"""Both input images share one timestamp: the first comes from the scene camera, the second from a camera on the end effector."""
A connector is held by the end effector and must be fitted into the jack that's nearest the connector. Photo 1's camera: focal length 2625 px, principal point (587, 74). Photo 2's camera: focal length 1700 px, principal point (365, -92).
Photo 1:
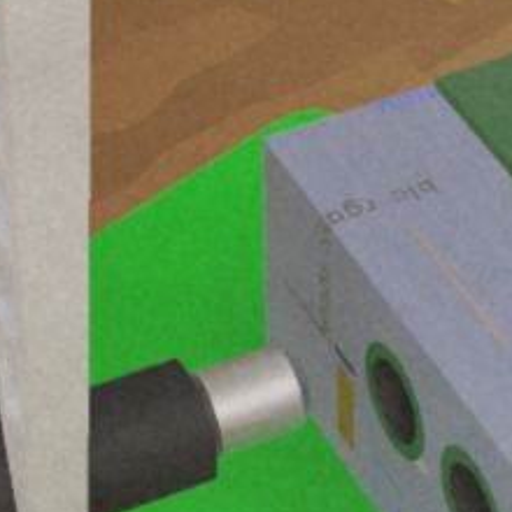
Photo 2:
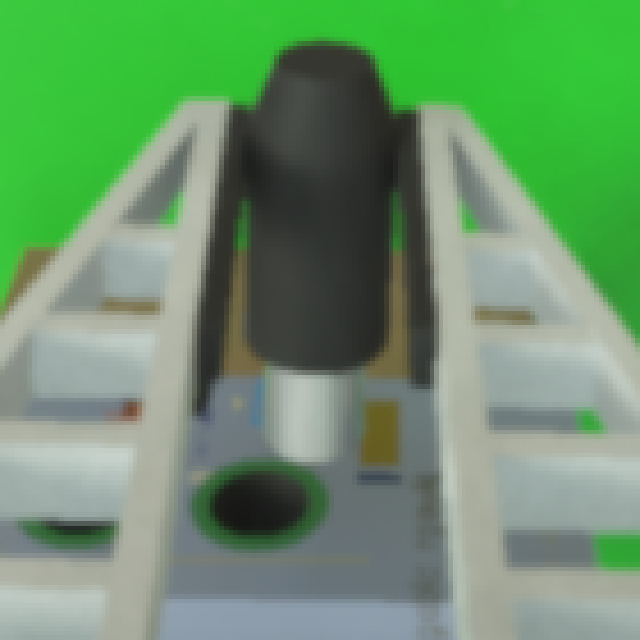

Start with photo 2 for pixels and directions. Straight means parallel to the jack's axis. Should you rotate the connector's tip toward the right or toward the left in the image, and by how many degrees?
Toward the right, 3°
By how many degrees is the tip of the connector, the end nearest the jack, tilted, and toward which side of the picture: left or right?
3° to the left
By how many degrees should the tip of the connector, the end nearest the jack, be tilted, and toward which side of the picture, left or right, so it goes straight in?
3° to the right
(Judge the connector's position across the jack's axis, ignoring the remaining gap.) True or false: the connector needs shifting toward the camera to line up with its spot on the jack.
False
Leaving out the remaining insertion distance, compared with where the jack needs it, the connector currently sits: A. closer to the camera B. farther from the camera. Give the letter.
A
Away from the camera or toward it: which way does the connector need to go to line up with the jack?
away
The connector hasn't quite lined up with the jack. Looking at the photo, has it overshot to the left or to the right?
It has overshot to the right.
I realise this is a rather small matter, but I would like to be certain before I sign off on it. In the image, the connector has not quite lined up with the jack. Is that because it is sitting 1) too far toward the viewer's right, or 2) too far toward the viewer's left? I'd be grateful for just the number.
1
